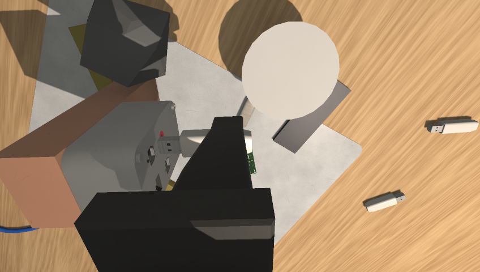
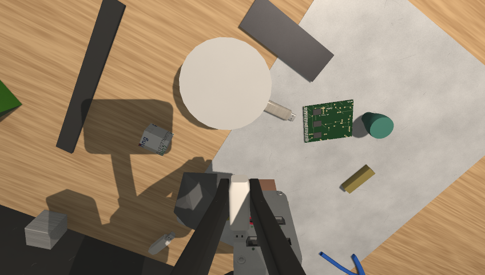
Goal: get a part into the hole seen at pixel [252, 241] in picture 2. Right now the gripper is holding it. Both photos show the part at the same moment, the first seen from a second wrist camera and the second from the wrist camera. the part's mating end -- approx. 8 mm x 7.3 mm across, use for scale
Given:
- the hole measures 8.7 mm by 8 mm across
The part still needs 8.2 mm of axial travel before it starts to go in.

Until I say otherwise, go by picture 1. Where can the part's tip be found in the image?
[160, 144]

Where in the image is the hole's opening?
[151, 154]

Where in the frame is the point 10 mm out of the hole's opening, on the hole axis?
[169, 154]

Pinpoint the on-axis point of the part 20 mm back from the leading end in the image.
[197, 143]

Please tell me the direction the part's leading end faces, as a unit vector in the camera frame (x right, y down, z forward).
[-1.00, 0.03, 0.02]

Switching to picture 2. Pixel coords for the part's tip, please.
[239, 238]

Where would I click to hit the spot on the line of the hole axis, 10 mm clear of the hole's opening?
[253, 230]

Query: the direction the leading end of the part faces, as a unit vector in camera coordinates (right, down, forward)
[0.00, 0.90, 0.43]

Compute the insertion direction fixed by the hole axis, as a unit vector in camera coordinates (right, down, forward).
[0.00, 0.90, 0.43]

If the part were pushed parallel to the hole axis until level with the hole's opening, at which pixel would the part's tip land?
[239, 246]

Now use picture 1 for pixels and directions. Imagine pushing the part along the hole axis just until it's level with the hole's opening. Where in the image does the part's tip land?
[145, 144]

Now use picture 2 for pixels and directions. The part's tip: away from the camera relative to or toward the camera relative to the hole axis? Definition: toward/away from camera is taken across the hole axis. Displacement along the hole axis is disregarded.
toward

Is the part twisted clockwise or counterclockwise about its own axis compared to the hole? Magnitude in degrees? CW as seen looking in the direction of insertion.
0°

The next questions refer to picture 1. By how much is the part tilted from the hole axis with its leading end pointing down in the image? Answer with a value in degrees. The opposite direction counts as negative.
0

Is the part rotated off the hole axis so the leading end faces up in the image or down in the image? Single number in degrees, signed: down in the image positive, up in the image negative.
0

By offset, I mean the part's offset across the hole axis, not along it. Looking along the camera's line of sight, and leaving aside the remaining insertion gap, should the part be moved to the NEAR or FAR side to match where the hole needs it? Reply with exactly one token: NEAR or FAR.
FAR

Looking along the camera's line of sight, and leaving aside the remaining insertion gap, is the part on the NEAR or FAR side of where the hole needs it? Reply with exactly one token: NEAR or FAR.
NEAR
